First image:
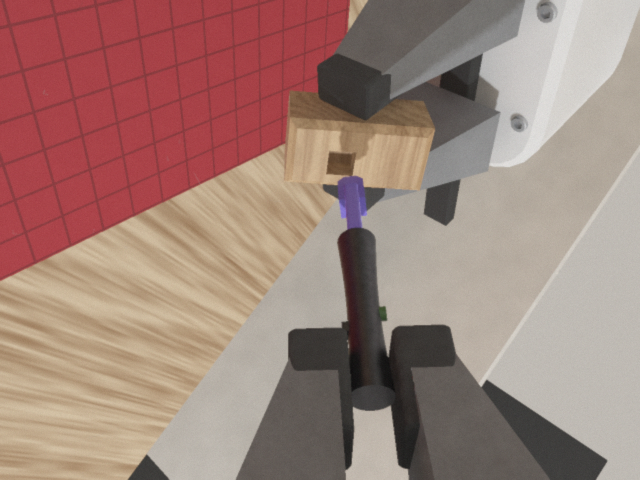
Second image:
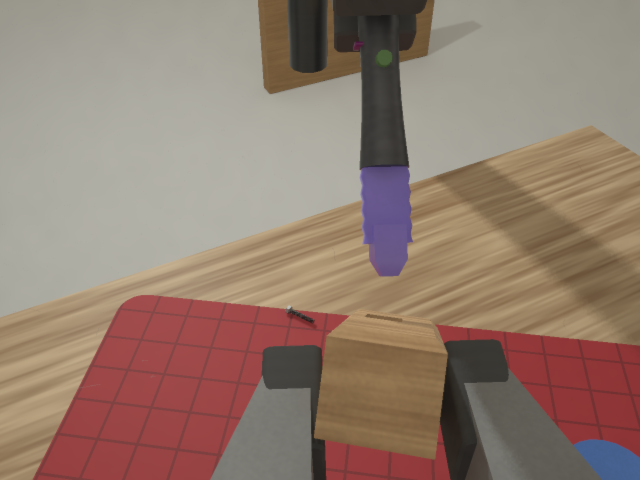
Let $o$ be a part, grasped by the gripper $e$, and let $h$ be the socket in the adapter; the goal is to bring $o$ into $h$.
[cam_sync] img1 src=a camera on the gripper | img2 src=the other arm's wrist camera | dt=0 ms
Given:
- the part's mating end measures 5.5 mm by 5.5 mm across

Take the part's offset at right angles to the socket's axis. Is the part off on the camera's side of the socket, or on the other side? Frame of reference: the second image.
the camera's side
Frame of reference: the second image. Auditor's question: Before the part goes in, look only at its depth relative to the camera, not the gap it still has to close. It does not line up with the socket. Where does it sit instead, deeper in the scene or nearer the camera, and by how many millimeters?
Nearer the camera, 1.5 mm
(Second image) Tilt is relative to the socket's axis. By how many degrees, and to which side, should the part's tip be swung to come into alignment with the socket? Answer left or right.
9 degrees, left
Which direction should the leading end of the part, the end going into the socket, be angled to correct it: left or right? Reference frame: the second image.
left
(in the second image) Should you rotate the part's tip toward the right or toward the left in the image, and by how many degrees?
Toward the left, 9°
